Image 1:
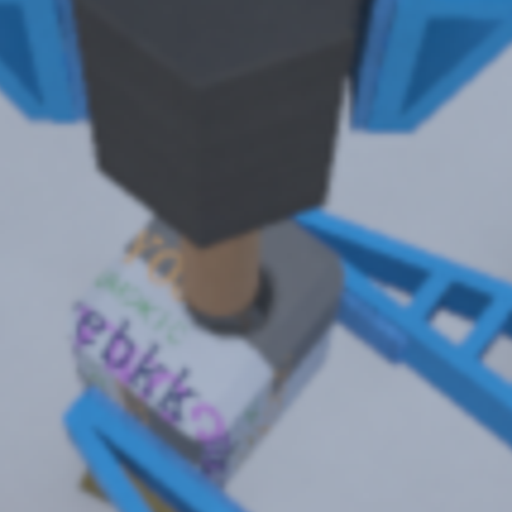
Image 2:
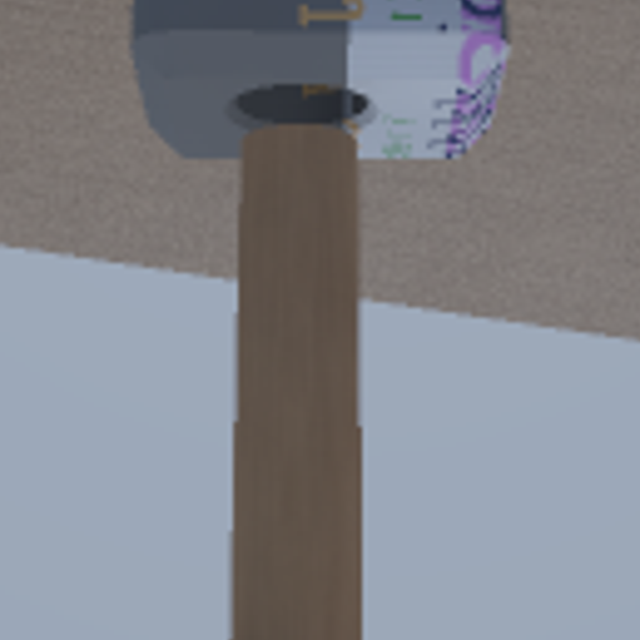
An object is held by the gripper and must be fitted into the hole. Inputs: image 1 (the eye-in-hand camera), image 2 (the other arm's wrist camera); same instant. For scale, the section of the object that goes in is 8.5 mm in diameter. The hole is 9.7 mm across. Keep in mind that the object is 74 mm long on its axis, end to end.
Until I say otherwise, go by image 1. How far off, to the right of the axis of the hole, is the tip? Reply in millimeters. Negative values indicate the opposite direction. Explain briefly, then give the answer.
Tip at (219, 278), hole at (228, 293)
Gap along the axis ≈ 1.9 mm
Pushed straight in, it lands at (219, 284)
Its miss has a component of 9.7 px to the left
Scale that way ≈ 9.03 px/mm
Offset = 9.7 / 9.03 = 1.1 mm
Answer: -1.1
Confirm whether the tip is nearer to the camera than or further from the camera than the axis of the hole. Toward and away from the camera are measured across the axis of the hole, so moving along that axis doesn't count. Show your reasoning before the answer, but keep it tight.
Image 1: tip at (219, 278), hole at (228, 293)
Image 2: tip at (299, 143), hole at (301, 111)
Let g be the gap along the axis, d the offset away from image 1's camera, and s the offset to the right in image 1
s ≈ -1.1 mm
In image 1 it looks 1.5 mm out along the axis: 0.32 g + 0.95 d + 0.01 s = 1.5
In image 2 it looks 2.3 mm out along the axis: 0.94 g + 0.21 d - 0.28 s = 2.3
Solving: g = 1.9 mm, d = 0.9 mm
Answer: Further
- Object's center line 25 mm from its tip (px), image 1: (221, 193)
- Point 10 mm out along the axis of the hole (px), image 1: (230, 262)
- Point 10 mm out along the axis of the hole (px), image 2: (300, 247)
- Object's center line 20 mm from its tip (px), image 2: (297, 428)
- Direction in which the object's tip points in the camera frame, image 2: [0.00, -0.89, 0.47]
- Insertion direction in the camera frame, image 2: [0.00, -0.88, 0.47]
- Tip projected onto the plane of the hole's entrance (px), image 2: (299, 118)
